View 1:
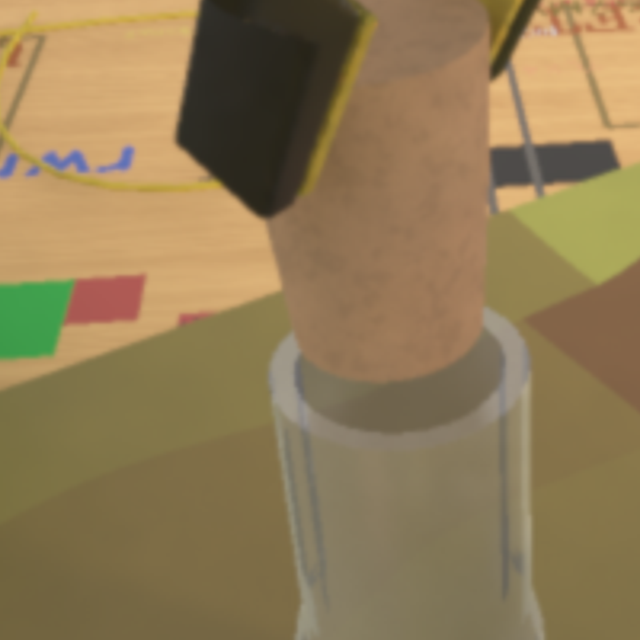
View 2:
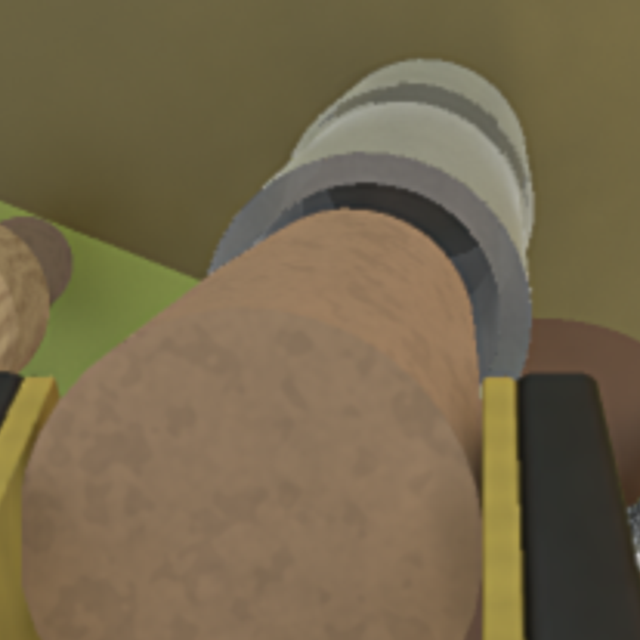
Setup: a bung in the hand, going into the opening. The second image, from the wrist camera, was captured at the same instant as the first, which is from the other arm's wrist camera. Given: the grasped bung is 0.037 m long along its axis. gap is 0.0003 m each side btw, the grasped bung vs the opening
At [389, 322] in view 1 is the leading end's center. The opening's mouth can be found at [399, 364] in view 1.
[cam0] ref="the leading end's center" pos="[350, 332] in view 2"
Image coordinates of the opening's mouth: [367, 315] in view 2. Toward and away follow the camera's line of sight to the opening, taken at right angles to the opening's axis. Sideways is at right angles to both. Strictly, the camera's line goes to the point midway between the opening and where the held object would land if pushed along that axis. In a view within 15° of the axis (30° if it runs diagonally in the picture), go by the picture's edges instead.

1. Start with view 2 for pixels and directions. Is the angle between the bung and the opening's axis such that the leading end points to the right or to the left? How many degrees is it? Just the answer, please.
1° right
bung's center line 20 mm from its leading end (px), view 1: [373, 172]
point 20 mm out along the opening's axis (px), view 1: [389, 221]
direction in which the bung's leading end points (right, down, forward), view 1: [0.04, 0.79, 0.61]
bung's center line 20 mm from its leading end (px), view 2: [306, 422]
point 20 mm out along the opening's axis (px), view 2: [336, 396]
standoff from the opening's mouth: 6.4 mm
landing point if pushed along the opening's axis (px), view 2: [359, 310]
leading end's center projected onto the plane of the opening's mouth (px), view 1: [392, 366]
